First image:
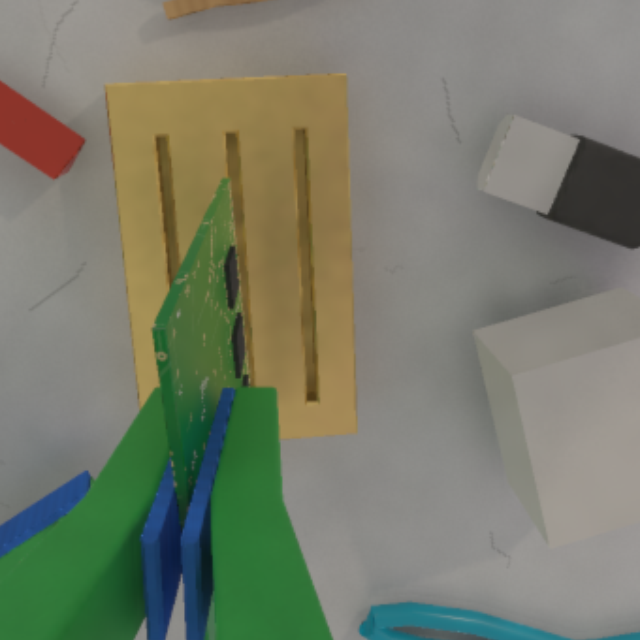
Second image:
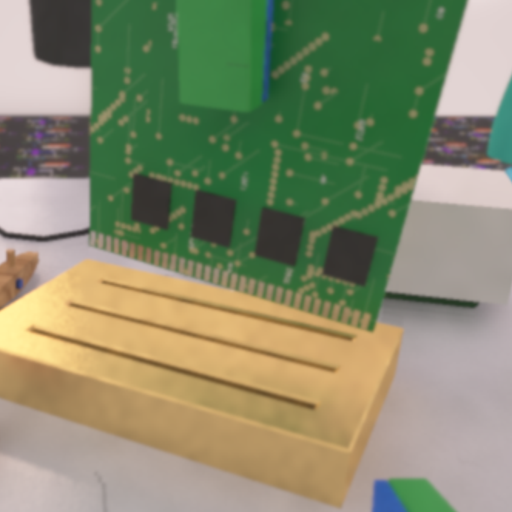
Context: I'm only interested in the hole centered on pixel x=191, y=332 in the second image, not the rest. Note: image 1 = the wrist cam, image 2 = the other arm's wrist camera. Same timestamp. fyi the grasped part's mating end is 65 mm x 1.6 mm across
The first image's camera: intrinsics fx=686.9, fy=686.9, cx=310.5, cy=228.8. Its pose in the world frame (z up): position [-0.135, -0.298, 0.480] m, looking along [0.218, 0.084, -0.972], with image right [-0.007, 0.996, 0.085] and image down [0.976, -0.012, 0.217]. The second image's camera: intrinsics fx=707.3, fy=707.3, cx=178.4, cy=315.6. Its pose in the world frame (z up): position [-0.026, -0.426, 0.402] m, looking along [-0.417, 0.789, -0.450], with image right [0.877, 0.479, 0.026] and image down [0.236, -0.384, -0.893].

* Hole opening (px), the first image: (240, 276)
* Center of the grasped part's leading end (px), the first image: (240, 325)
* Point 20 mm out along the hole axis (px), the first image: (239, 305)
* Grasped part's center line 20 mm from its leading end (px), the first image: (231, 373)
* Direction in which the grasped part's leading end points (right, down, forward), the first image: [-0.01, -0.32, 0.95]
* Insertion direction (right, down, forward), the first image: [-0.08, -0.22, 0.97]
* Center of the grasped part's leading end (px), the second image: (222, 285)
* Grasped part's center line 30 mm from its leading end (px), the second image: (241, 150)
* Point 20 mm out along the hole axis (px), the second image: (195, 249)
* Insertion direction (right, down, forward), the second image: [-0.03, 0.89, 0.45]
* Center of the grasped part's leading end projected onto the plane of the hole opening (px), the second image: (219, 340)
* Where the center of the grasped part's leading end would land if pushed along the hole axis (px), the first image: (241, 305)

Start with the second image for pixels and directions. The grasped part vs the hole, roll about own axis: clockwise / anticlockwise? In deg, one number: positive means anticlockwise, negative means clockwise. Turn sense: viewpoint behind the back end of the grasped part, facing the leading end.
1

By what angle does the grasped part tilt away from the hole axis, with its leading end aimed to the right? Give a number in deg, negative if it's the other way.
-4

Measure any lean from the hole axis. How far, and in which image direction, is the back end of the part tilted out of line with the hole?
4° to the right

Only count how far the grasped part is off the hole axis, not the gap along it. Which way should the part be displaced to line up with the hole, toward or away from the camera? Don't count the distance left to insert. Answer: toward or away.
away

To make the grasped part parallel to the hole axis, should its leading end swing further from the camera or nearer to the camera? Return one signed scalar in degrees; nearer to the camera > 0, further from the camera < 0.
7

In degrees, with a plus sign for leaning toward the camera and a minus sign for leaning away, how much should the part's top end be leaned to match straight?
-7°

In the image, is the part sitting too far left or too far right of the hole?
Right

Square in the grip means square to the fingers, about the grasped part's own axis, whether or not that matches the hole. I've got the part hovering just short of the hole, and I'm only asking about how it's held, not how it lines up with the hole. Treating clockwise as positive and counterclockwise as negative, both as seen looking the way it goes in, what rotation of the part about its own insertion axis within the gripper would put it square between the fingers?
3°

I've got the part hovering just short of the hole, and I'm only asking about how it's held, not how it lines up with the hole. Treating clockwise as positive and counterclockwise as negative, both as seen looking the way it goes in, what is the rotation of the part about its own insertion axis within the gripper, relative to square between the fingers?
-3°

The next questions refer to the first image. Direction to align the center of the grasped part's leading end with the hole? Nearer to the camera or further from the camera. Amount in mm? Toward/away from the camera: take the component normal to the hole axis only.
Nearer, 6.8 mm

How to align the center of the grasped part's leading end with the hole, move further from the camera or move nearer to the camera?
Nearer

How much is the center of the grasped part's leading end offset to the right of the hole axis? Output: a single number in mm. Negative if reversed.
0.6

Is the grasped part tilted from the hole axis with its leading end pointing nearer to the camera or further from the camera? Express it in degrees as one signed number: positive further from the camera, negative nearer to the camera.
-6

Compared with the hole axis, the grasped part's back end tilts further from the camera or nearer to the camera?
Further
